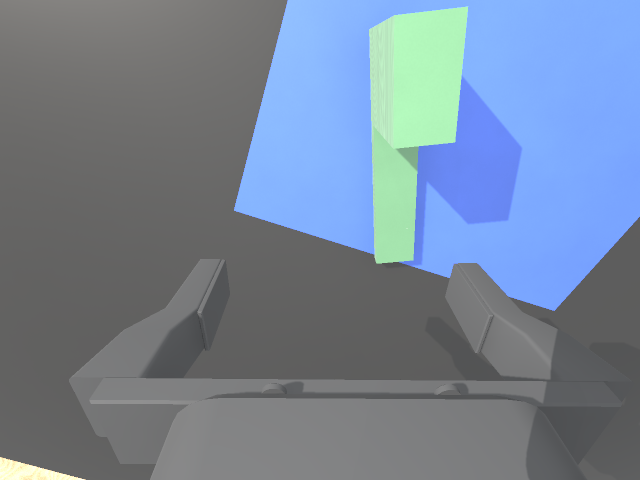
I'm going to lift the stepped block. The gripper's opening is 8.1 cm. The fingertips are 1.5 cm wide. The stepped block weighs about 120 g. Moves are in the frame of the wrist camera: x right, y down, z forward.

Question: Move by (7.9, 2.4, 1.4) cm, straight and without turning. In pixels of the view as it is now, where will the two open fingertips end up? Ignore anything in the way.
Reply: (431, 332) and (626, 334)

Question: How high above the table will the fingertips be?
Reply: 12.4 cm

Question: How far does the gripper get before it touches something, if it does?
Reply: All the way

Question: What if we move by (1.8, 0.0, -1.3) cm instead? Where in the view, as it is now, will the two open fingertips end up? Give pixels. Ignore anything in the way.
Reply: (272, 281) and (519, 285)

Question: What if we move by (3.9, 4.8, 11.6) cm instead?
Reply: (328, 326) and (440, 327)

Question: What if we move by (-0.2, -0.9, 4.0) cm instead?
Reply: (247, 248) and (412, 251)

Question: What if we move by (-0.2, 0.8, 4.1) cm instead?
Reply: (247, 283) and (411, 286)
